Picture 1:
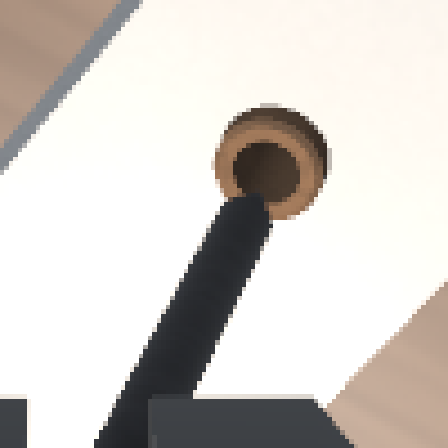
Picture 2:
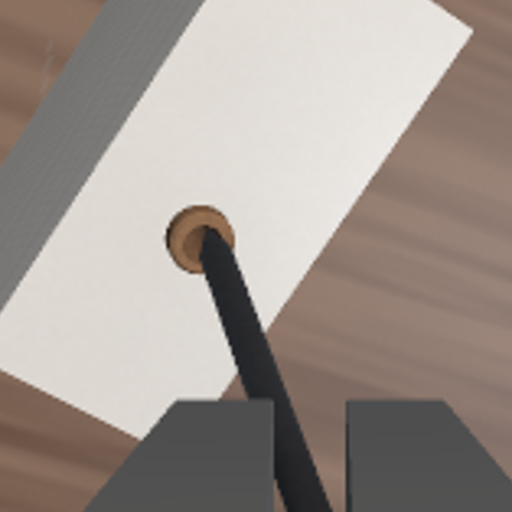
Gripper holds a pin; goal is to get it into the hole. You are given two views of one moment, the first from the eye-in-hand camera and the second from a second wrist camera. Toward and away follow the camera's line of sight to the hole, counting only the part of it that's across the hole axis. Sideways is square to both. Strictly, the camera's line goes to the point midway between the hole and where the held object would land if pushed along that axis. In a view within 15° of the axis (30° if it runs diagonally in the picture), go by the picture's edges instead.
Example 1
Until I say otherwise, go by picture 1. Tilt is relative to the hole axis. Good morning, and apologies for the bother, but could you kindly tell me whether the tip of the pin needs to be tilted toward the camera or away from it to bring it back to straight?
Toward
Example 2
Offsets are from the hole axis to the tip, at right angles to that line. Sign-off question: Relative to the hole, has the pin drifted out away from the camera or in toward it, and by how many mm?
Out away from the camera, 1 mm
